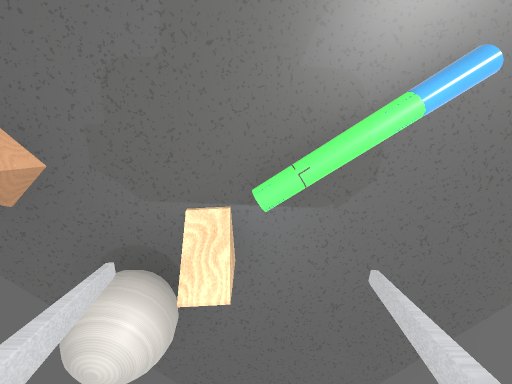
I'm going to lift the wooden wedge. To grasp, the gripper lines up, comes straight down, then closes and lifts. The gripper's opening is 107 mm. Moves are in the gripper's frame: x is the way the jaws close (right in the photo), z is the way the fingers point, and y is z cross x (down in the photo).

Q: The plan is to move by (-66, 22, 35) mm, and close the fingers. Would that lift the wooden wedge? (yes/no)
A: no
